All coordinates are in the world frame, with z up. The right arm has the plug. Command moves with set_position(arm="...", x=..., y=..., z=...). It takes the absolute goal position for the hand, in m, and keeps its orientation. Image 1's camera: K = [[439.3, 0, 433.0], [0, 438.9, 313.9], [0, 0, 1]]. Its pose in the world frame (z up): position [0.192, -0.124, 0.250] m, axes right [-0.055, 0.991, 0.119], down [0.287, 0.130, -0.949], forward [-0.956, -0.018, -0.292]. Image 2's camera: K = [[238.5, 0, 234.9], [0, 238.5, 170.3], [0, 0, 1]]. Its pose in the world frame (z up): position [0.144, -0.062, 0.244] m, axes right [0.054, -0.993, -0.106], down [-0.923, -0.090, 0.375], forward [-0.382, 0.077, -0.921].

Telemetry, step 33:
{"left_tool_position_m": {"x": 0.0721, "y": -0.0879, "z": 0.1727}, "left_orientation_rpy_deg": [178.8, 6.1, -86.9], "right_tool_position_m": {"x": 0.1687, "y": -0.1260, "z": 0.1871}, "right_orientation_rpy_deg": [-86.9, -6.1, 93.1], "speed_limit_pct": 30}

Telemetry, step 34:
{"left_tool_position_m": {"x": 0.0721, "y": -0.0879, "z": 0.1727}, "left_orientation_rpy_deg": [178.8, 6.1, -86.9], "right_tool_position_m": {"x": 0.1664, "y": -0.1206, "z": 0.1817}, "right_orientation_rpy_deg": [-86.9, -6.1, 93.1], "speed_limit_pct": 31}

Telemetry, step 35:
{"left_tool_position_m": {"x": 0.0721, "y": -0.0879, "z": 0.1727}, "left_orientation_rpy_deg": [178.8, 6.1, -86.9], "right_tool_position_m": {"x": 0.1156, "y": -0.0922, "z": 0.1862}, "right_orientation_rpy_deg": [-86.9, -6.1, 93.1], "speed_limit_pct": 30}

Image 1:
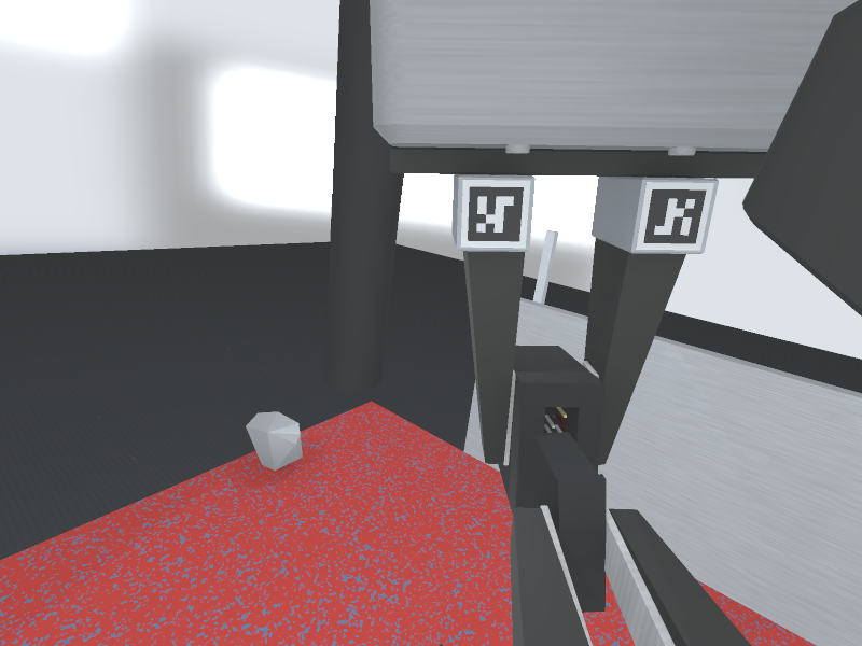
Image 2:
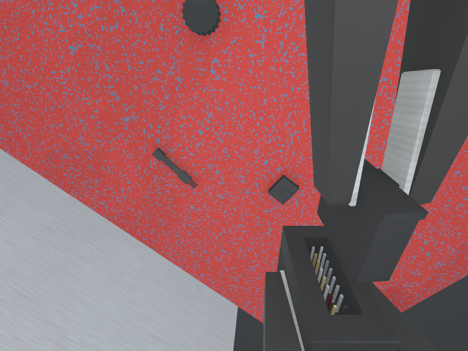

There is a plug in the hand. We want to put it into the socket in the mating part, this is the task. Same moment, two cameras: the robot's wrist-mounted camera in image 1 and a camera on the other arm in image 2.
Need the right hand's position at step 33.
{"x": 0.1687, "y": -0.1260, "z": 0.1871}
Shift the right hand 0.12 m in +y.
set_position(arm="right", x=0.1156, y=0.0278, z=0.1862)
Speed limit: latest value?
30%
